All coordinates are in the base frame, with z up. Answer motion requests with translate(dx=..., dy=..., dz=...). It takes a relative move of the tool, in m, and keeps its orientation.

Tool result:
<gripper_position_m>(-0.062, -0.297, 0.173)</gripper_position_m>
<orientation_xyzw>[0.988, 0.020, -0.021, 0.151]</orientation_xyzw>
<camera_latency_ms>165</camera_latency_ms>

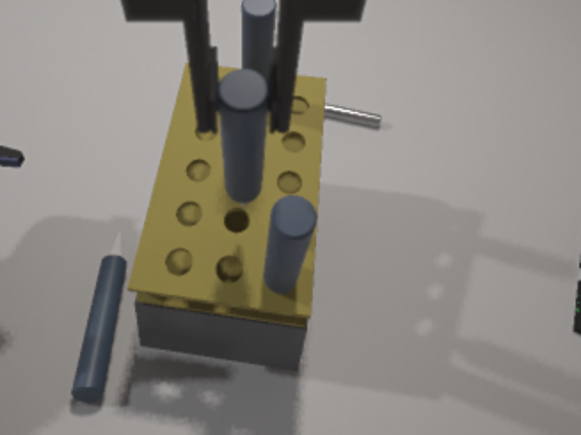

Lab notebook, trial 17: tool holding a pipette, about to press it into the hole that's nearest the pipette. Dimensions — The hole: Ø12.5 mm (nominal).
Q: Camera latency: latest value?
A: 165 ms
